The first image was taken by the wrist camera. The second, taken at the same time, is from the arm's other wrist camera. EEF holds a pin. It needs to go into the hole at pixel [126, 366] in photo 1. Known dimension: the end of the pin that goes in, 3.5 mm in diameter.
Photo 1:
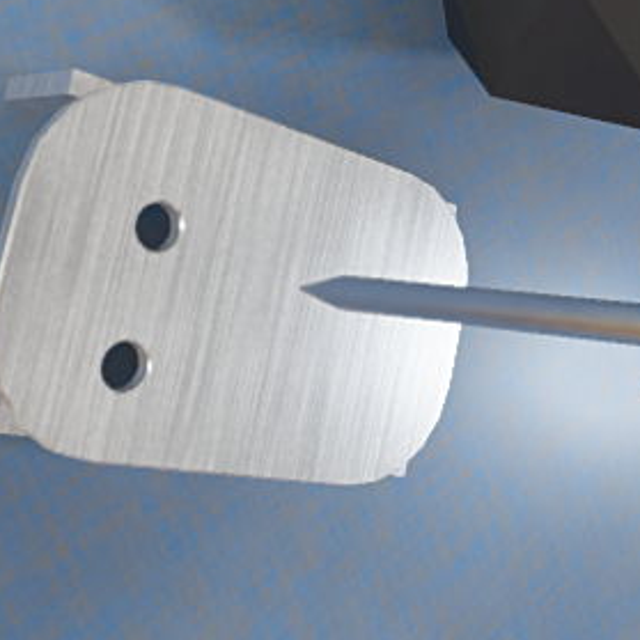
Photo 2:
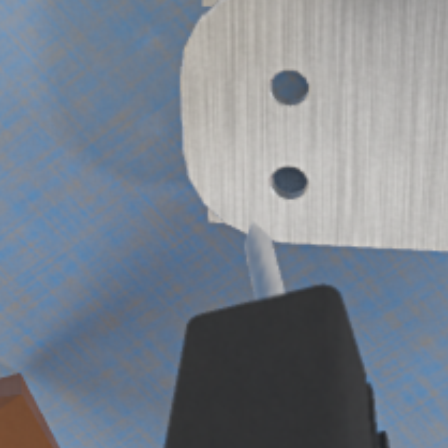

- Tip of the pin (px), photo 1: (300, 288)
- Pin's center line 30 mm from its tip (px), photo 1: (582, 318)
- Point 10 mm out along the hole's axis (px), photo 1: (171, 378)
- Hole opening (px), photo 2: (289, 183)
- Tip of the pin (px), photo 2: (253, 223)
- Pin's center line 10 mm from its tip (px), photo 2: (262, 263)
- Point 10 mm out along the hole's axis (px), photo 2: (282, 216)
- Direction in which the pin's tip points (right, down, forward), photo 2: [-0.18, -0.31, 0.94]
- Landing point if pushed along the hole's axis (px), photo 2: (280, 118)
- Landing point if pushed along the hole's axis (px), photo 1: (139, 267)
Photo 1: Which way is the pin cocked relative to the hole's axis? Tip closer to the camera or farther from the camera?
Closer
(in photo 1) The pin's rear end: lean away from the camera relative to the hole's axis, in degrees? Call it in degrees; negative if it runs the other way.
14
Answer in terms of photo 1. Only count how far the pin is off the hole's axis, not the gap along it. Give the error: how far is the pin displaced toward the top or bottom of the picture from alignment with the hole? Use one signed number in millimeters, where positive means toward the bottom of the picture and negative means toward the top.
-12 mm
